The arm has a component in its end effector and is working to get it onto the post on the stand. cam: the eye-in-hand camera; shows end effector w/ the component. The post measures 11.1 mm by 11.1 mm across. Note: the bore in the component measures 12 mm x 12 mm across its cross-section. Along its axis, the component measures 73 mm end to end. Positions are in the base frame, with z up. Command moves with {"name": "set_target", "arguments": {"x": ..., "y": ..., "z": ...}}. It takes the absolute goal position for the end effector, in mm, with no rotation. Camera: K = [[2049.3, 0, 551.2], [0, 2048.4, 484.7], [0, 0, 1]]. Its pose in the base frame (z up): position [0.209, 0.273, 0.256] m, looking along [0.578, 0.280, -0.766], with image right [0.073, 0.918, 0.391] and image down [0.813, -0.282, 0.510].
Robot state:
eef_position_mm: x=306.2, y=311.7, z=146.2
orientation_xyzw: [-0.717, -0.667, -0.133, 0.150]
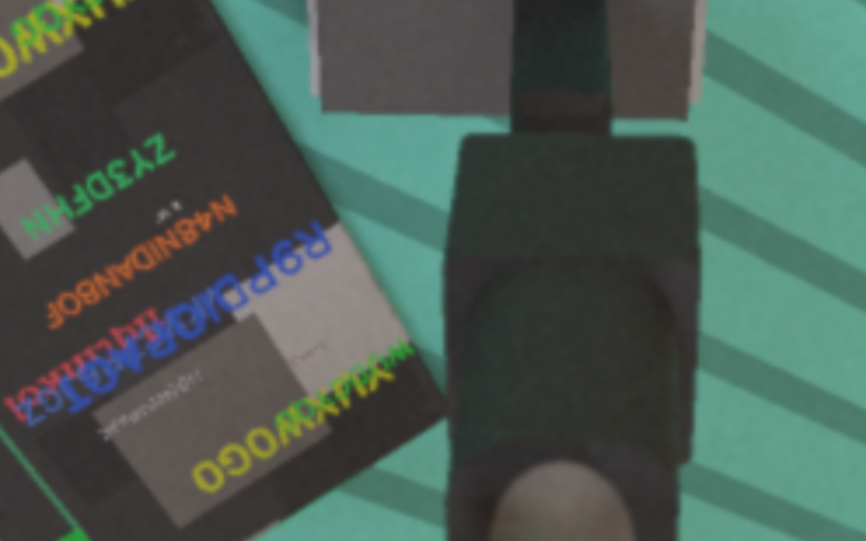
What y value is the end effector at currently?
311.7
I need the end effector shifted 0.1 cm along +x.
{"name": "set_target", "arguments": {"x": 307.2, "y": 311.7, "z": 146.2}}
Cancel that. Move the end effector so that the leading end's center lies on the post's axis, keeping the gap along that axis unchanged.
{"name": "set_target", "arguments": {"x": 307.5, "y": 310.2, "z": 145.6}}
